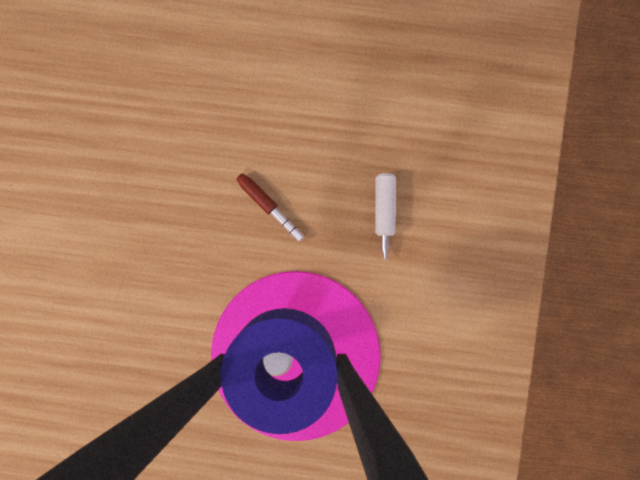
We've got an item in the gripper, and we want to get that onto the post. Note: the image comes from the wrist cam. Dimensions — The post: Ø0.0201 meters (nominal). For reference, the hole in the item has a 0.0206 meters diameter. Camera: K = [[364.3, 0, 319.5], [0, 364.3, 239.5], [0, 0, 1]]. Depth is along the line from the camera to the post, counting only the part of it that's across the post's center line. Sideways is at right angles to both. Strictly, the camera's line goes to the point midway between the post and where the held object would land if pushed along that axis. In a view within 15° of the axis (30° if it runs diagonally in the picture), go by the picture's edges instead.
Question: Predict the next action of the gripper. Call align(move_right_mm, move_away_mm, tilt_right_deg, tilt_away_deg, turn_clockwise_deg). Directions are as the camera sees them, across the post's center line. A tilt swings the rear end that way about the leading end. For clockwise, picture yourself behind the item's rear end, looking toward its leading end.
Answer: align(-4.6, 16.3, 0, -2, 0)
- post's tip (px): x=275, y=360
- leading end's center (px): x=284, y=359
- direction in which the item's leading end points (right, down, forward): [0.03, -0.03, 1.00]
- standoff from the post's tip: 39.9 mm
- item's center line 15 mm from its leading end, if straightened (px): x=280, y=370
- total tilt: 2 deg
